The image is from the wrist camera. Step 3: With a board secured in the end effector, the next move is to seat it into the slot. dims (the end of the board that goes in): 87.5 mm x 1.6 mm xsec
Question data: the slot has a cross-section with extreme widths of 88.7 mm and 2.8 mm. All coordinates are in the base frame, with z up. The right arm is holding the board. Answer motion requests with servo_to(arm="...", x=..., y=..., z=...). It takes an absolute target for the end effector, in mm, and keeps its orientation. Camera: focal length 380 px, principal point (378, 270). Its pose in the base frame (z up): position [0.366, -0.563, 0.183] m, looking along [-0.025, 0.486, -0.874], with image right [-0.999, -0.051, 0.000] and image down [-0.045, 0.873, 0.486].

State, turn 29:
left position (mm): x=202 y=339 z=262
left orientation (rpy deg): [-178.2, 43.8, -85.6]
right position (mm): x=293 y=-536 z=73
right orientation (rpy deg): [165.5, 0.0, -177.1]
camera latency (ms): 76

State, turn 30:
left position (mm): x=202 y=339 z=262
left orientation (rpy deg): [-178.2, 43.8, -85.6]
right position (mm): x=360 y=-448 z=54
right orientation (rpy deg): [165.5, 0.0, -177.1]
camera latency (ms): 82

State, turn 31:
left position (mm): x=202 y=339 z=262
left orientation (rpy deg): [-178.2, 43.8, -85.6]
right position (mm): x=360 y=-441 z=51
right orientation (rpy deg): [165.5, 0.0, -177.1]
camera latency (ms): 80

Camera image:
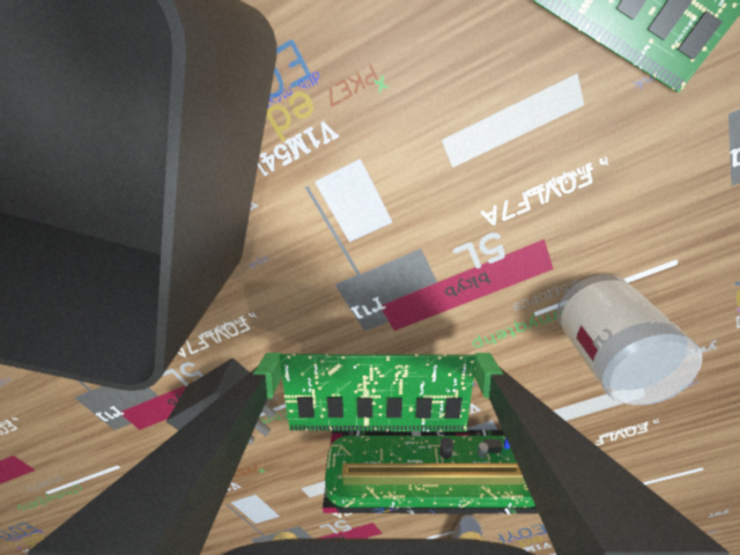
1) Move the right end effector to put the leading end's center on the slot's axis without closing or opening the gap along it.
servo_to(arm="right", x=331, y=-442, z=55)

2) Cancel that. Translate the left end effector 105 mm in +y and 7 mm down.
servo_to(arm="left", x=202, y=444, z=255)
